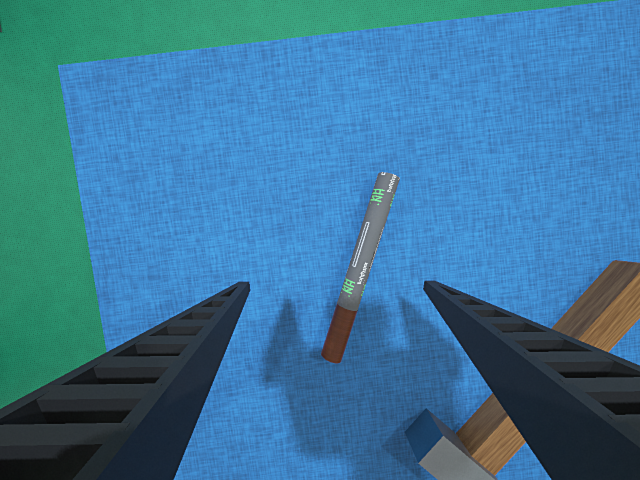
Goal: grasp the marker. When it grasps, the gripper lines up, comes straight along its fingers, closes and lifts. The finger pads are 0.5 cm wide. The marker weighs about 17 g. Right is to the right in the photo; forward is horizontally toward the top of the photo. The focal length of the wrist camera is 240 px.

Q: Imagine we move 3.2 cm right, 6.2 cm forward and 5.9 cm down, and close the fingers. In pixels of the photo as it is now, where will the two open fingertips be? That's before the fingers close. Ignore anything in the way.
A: (318, 178) and (433, 178)

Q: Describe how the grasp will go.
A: It slips out as the fingers close.

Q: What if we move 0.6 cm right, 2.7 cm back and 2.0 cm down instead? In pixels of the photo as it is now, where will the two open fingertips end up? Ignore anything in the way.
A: (271, 326) and (418, 325)

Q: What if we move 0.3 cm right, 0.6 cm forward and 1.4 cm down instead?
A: (262, 268) and (417, 267)

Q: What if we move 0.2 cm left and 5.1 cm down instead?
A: (267, 268) and (386, 267)

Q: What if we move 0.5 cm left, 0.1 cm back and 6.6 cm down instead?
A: (267, 265) and (377, 265)
